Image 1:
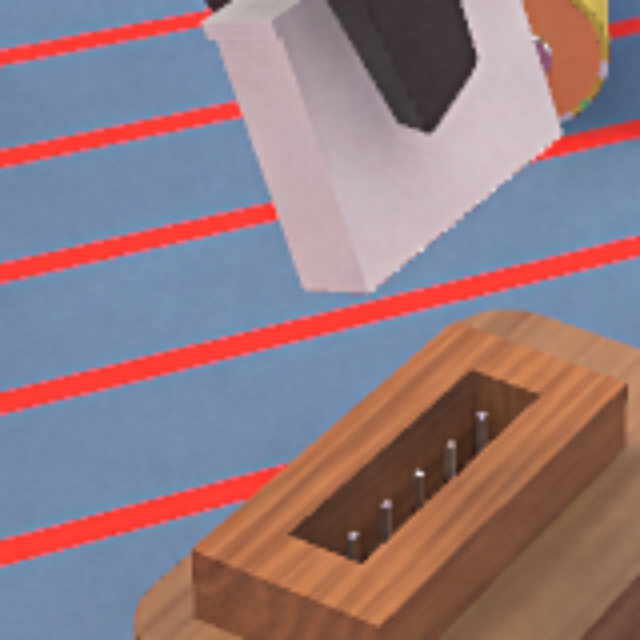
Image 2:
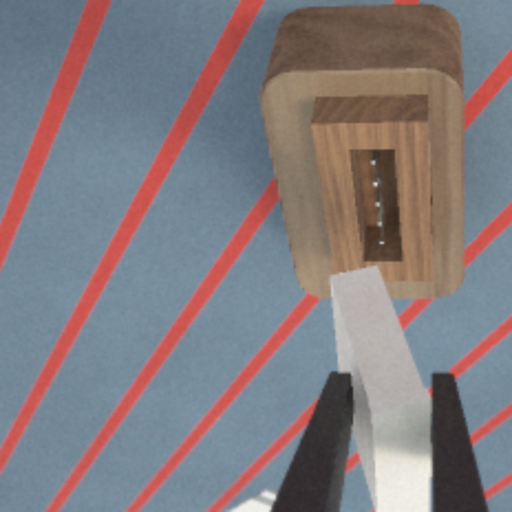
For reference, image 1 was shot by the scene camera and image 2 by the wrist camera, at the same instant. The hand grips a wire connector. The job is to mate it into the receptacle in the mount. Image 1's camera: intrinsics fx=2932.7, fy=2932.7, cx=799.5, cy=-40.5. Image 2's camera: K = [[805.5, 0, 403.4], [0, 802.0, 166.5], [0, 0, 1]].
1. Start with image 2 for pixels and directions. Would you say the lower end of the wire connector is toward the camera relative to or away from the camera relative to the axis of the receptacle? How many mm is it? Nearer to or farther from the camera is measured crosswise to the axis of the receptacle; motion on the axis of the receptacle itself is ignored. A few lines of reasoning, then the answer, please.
Image 2: leading end at (357, 330), receptacle at (377, 209)
Image 1: leading end at (438, 211), receptacle at (419, 462)
Let g be the gap along the axis, d the offset away from image 2's camera, and s the offset to the right in image 2
s ≈ -2.0 mm
In image 2 it looks 22.9 mm out along the axis: 0.7 g + 0.71 d + 0.01 s = 22.9
In image 1 it looks 2.3 mm across the axis (right is positive): 0.68 d - 0.74 s = 2.3
Solving: g = 31.5 mm, d = 1.2 mm
Answer: away, 1.2 mm

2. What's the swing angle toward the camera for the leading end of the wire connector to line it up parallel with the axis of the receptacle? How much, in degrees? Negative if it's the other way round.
4

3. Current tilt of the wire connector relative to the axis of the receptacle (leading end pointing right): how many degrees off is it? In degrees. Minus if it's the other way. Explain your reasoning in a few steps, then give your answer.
Leading end at (357, 330)
20 mm back along its center line: (386, 420)
If it were straight, that would be at (348, 427)
The difference has a component of 37.1 px right
At about 5.97 px/mm, that's 37.1 / 5.97 = 6.2 mm
Its back end leans asin(6.2 / 20) = 18° that way, so its leading end points left
Answer: -18

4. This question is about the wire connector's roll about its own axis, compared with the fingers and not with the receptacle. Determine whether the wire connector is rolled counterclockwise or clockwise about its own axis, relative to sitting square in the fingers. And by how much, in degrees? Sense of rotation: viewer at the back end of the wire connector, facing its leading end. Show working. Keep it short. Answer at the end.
Across its leading end, its midline runs from (335, 336) to (379, 325)
Square in the fingers, that would run from (335, 336) to (379, 325)
So it's rolled about 0°
Answer: 0°

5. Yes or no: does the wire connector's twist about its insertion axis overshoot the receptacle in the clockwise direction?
Yes
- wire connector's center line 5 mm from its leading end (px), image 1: (424, 167)
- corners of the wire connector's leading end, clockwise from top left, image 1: (304, 292), (500, 135), (563, 136), (370, 295)
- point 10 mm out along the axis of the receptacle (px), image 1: (418, 384)
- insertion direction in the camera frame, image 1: [-0.05, 0.89, 0.46]
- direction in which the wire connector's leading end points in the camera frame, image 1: [0.25, 0.91, 0.33]
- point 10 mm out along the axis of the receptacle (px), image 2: (375, 243)
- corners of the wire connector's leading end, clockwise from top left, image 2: (329, 274), (376, 263), (381, 379), (340, 389)
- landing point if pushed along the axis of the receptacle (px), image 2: (368, 212)
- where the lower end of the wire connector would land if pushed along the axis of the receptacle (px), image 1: (441, 463)

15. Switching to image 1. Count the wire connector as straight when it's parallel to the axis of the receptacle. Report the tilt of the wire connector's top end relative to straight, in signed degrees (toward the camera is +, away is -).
-9°

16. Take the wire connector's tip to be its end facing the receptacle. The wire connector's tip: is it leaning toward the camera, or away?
toward
